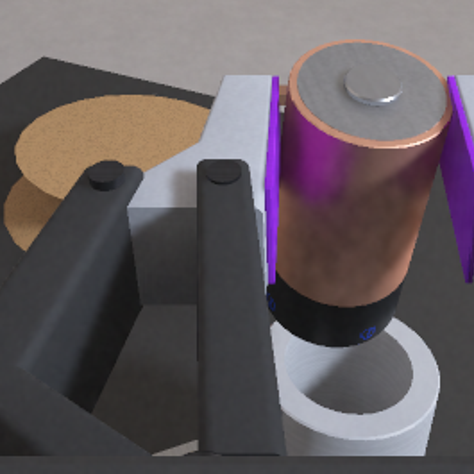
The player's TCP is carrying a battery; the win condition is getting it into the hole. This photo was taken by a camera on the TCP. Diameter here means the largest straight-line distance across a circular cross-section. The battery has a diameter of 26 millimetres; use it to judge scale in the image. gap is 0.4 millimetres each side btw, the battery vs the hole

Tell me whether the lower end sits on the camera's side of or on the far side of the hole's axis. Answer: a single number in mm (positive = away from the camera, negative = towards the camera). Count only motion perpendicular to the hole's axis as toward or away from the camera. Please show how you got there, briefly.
Lower end at (330, 288), hole at (348, 362)
Gap along the axis ≈ 22.6 mm
Pushed straight in, it lands at (316, 378)
Its miss has a component of 21.7 px towards the camera
Scale that way ≈ 3.6 px/mm
Offset = 21.7 / 3.6 = 6.0 mm
Final answer: -6.0
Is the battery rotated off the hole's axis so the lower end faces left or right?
left
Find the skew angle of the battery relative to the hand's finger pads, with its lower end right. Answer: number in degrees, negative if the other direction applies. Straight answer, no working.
-7
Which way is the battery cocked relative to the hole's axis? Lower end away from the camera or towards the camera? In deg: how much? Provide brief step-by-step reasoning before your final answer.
If it were straight, the battery would be seen about 52° from end-on
It's seen about 38° from end-on
Its top leans 52 - 38 = 14° towards the camera, so its lower end points away from the camera
Final answer: away, 14°
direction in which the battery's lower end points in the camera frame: [-0.11, 0.80, 0.59]
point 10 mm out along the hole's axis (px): (355, 324)
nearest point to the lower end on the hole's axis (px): (363, 274)
